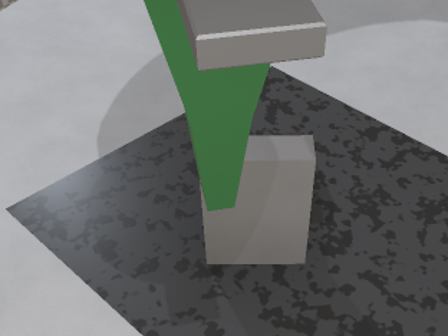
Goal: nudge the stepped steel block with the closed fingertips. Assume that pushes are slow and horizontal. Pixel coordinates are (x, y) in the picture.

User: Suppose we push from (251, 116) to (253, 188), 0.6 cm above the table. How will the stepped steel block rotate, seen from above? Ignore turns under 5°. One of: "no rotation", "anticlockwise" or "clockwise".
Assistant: no rotation
